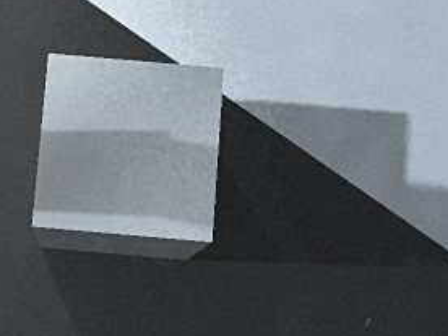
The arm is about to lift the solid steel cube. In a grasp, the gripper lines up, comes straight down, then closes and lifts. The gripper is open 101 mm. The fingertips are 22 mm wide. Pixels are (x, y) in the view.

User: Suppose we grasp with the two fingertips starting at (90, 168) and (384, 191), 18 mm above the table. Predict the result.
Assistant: A finger hits the solid steel cube on the way in.
